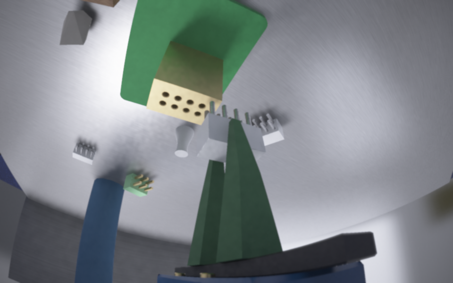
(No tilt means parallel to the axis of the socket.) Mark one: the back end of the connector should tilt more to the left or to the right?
left
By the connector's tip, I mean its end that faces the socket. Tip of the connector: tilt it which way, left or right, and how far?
4° to the right
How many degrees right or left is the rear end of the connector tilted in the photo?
4° right.
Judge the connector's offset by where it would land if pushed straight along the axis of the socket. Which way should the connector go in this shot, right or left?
It should go left.
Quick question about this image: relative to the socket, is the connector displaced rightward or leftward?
It's displaced rightward.
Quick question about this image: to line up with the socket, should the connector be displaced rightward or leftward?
It should be displaced leftward.
